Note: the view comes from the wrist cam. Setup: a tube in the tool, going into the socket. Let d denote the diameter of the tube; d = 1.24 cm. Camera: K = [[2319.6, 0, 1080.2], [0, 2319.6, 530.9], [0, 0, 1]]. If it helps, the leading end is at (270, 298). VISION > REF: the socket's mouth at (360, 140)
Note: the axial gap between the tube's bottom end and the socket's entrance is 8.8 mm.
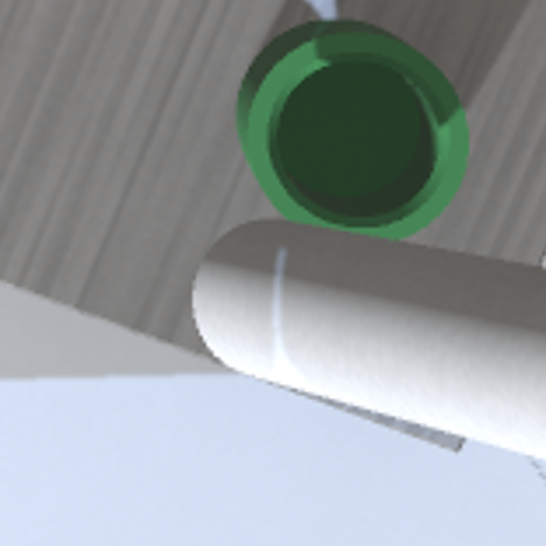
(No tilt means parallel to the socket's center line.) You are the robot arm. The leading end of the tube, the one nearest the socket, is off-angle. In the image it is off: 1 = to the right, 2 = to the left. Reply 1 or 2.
2
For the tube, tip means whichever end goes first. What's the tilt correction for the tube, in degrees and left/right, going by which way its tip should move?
22° right
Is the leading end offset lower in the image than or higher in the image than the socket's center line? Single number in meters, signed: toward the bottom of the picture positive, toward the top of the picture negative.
0.0106
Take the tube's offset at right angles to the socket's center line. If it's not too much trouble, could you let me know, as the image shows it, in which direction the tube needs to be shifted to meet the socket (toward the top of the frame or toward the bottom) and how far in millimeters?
Toward the top of the frame, 10.6 mm
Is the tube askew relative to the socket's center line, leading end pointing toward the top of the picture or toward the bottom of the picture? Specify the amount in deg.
down, 2°
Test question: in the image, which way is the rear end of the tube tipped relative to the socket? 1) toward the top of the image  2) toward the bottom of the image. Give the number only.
1
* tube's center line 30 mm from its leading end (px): (472, 345)
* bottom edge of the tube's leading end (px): (280, 376)
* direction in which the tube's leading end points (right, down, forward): [-0.70, -0.18, 0.69]
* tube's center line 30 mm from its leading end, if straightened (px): (308, 384)
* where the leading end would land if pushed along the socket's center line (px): (261, 277)
